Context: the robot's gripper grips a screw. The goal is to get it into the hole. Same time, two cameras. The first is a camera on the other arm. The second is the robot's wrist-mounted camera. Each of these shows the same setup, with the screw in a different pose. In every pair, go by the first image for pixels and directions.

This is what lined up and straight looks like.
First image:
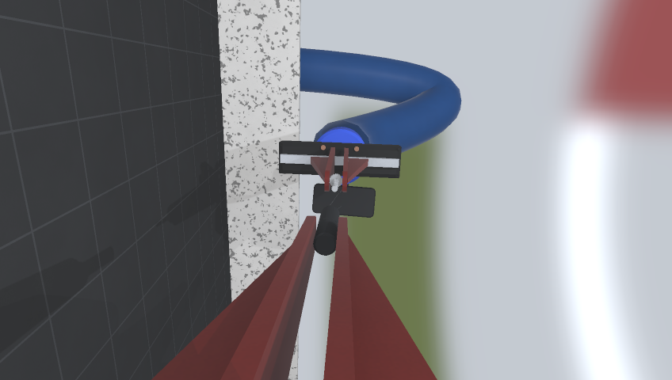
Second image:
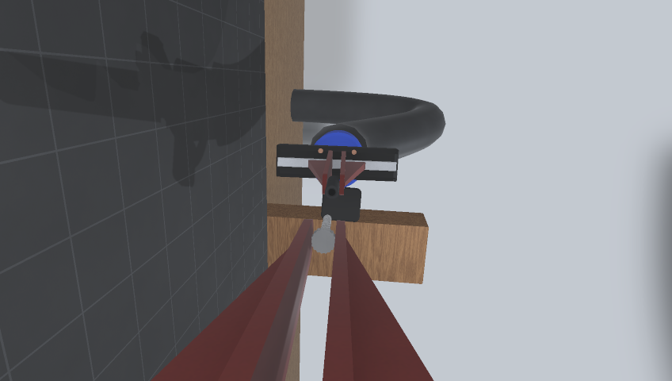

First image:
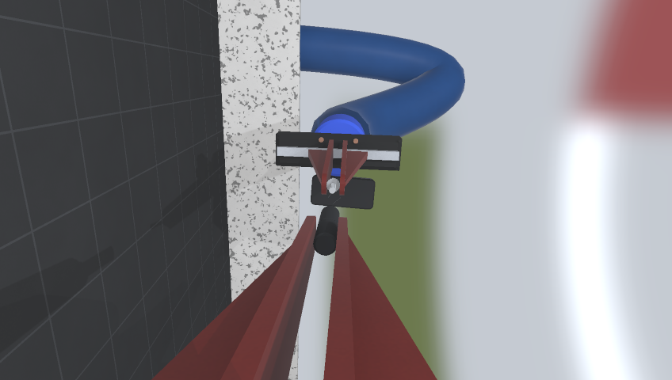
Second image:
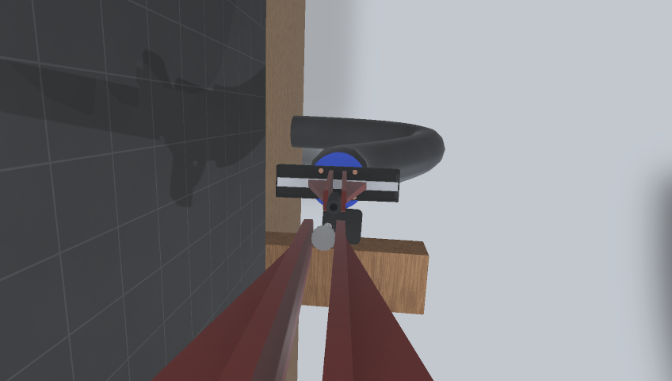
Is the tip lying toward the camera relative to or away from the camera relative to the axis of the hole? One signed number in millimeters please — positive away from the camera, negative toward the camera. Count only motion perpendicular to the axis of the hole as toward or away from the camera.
-0.6
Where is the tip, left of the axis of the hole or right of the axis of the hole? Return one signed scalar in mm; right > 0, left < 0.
-1.3
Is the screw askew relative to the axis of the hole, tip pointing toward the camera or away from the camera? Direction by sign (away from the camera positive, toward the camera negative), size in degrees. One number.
-4
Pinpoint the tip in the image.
[332, 190]
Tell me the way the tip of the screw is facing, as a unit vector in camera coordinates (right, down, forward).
[-0.01, 0.12, -0.99]
